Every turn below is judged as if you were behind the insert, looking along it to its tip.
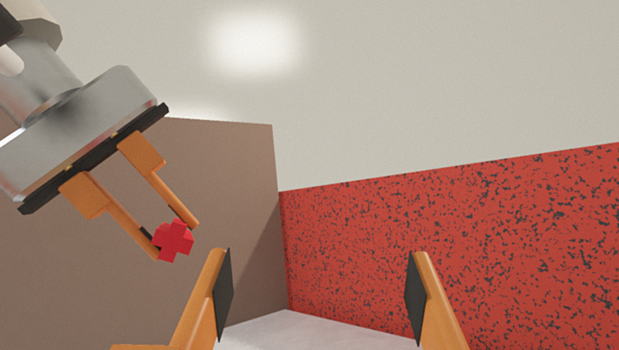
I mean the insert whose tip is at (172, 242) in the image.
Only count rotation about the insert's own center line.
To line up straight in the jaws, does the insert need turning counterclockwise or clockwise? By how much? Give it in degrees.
29° counterclockwise
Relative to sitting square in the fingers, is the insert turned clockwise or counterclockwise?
Clockwise
